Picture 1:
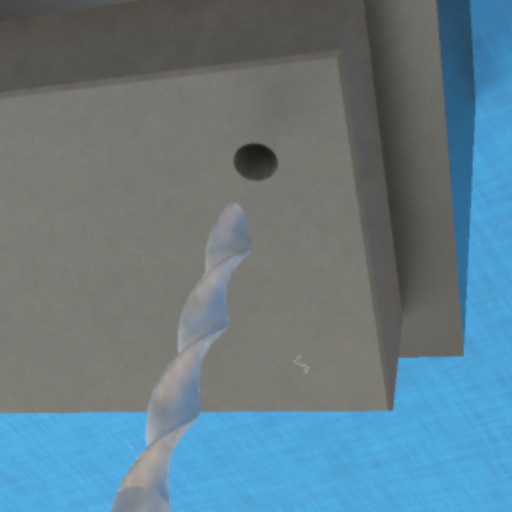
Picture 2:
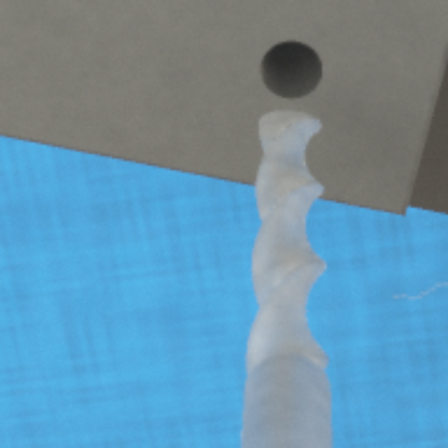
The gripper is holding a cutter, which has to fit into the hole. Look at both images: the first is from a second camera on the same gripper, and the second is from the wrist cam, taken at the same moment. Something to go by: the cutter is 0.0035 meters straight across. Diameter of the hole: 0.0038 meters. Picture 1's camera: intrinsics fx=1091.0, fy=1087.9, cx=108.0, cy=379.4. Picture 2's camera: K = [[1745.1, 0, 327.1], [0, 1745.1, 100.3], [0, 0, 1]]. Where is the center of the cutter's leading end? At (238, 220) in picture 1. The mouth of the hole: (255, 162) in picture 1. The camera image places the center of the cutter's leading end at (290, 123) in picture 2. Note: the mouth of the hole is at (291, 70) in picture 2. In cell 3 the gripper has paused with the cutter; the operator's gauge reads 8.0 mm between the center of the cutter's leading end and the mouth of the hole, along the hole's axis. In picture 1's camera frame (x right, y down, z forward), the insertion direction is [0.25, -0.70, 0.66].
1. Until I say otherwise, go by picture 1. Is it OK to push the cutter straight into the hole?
Yes. It's lined up and straight, so guide it straight in.
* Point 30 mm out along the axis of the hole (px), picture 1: (182, 423)
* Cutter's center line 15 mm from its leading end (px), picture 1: (194, 350)
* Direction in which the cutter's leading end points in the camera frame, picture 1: [0.28, -0.70, 0.65]
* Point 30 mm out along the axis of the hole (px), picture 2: (282, 325)
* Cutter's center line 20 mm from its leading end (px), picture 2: (288, 289)
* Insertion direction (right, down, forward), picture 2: [-0.01, -0.39, 0.92]
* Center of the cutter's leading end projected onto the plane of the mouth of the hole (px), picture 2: (292, 69)
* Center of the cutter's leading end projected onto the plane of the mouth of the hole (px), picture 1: (254, 161)

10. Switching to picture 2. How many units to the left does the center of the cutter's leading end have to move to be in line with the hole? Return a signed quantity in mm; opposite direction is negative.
0

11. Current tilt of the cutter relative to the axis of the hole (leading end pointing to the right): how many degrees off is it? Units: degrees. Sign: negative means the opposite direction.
0

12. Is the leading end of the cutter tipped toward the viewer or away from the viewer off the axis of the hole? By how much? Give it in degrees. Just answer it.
2° away

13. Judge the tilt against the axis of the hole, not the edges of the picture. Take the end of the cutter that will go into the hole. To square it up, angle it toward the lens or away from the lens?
Toward the lens
